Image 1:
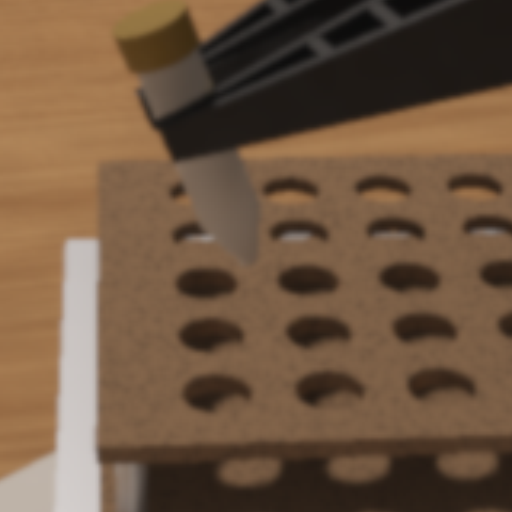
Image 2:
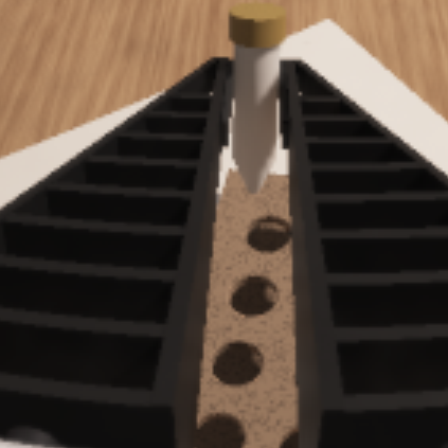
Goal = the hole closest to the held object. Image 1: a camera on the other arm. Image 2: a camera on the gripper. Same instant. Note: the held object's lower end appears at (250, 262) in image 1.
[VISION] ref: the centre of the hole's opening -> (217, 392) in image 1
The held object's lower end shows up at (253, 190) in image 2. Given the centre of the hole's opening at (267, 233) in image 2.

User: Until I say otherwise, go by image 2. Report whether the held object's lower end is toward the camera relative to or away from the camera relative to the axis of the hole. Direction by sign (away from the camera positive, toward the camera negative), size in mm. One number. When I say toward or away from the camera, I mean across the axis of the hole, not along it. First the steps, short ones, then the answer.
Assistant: Image 2: tip at (253, 190), hole at (267, 233)
Image 1: tip at (250, 262), hole at (217, 392)
Let g be the gap along the axis, d the offset away from image 2's camera, and s the offset to the right in image 2
s ≈ -2.1 mm
In image 2 it looks 10.0 mm out along the axis: 0.57 g + 0.82 d + 0.01 s = 10.0
In image 1 it looks 20.3 mm out along the axis: 0.84 g - 0.18 d + 0.51 s = 20.3
Solving: g = 24.4 mm, d = -4.8 mm
=> -4.8
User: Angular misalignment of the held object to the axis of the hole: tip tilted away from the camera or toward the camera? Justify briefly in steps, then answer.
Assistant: Tip at (253, 190)
30 mm back along its center line: (256, 68)
If it were straight, that would be at (241, 96)
The difference has a component of 33.5 px away from the camera
At about 3.37 px/mm, that's 33.5 / 3.37 = 9.9 mm
Its upper end leans asin(9.9 / 30) = 19° that way, so its tip points toward the camera
=> toward
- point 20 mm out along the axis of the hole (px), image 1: (217, 285)
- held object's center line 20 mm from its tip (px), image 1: (204, 152)
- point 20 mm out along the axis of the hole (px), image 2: (262, 185)
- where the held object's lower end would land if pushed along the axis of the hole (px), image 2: (261, 249)
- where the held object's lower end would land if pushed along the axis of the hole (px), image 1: (249, 394)
